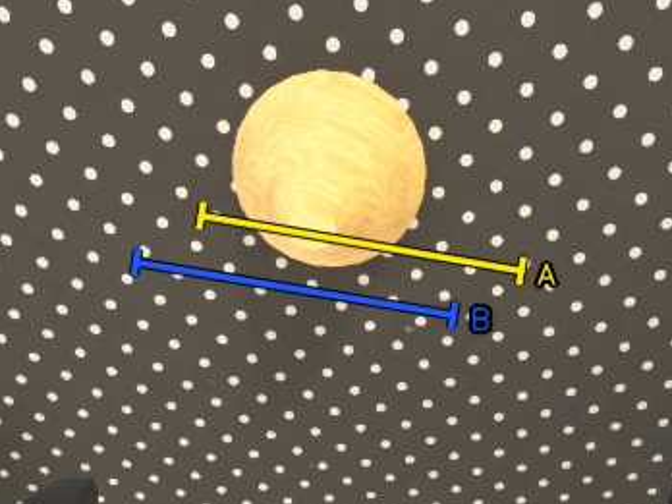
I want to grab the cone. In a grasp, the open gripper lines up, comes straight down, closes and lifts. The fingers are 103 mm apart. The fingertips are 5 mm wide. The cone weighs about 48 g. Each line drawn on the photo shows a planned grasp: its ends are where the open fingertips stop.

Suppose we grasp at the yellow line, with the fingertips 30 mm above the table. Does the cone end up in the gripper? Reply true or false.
false
